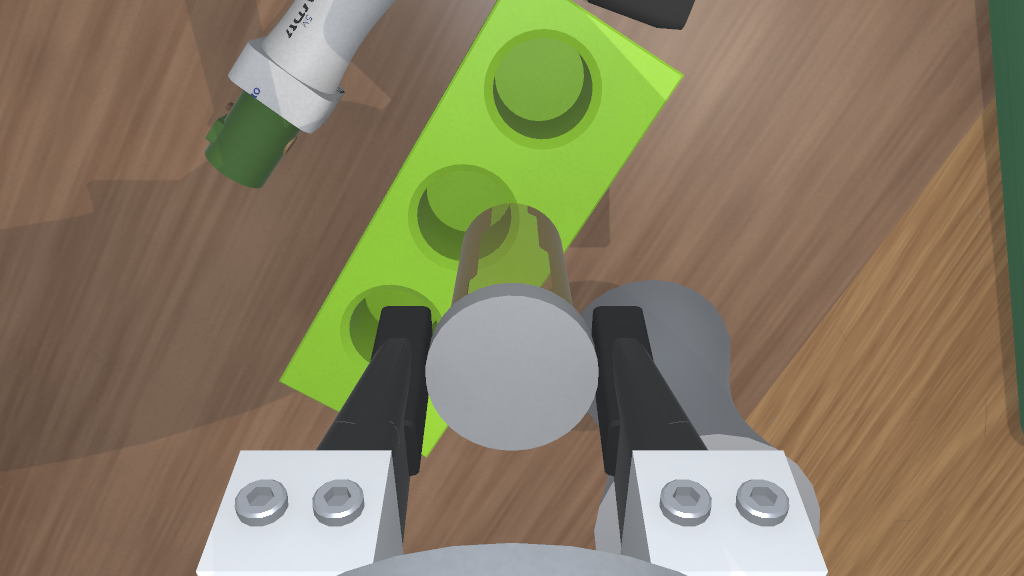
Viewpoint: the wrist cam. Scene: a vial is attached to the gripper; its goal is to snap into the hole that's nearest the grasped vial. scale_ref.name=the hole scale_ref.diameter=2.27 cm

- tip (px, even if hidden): (512,250)
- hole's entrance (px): (463,219)
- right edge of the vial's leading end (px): (556,254)
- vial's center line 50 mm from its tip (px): (512,349)
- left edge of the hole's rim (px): (416,214)
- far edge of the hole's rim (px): (460,263)
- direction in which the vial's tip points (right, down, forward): [0.00, -0.36, 0.93]
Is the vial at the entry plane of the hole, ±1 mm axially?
no
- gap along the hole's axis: 0.019 m
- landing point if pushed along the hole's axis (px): (512,225)
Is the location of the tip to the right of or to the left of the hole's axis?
right
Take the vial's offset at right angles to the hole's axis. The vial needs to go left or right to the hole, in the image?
Left
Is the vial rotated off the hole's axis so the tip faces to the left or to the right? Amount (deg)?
0°
